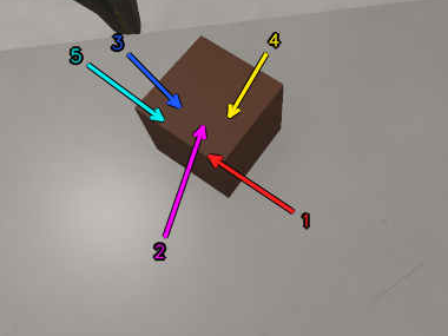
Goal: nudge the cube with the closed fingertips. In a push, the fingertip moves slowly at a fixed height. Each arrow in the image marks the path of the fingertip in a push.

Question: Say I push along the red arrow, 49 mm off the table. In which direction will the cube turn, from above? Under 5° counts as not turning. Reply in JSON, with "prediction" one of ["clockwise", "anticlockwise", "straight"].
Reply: {"prediction": "clockwise"}
